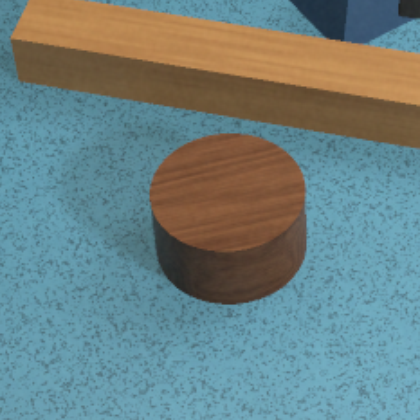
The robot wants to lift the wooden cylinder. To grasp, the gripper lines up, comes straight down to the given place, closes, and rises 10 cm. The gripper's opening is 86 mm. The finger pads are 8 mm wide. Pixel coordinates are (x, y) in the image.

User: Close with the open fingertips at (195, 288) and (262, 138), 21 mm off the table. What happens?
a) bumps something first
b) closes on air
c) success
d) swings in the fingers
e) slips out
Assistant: c
